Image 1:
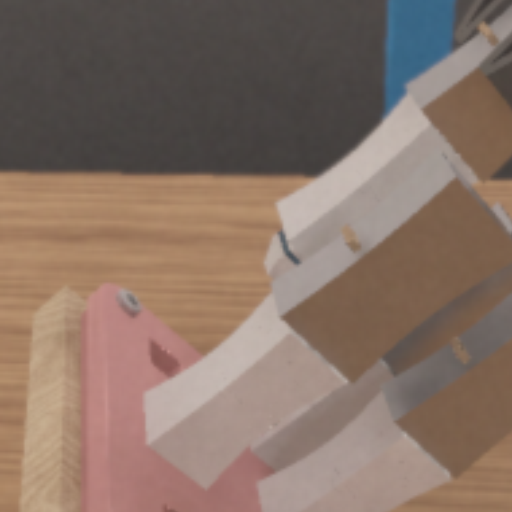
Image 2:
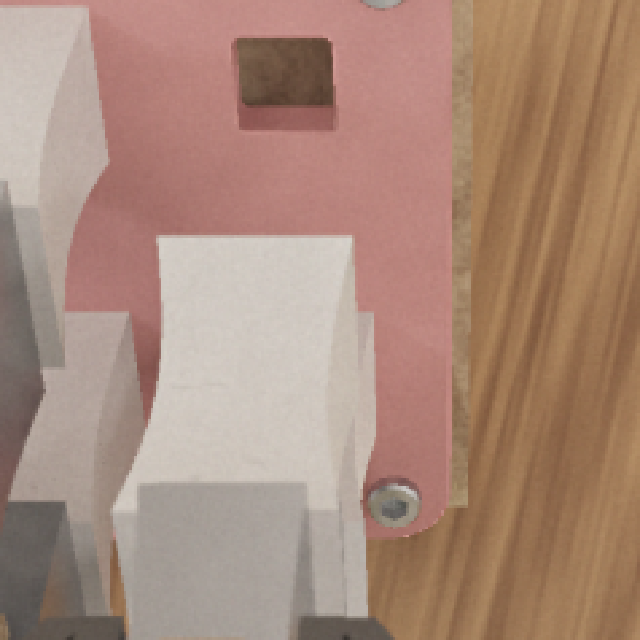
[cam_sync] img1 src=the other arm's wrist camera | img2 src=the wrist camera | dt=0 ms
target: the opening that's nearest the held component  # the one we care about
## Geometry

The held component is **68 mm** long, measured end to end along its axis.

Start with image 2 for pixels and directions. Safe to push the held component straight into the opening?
Yes. It's lined up and straight, so slide it straight in.
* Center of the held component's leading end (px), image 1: [273, 274]
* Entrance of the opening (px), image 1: [166, 362]
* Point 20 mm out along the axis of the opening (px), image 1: [251, 293]
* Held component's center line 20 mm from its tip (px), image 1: [364, 199]
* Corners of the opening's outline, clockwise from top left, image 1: [149, 336], [180, 362], [183, 389], [151, 363]
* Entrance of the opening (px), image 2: [284, 86]
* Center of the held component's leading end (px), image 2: [268, 259]
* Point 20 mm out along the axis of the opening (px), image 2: [270, 222]
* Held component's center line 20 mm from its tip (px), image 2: [251, 430]
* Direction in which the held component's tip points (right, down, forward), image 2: [0.00, -0.75, 0.66]
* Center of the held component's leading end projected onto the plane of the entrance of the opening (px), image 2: [286, 85]
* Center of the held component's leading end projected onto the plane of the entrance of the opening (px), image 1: [165, 362]
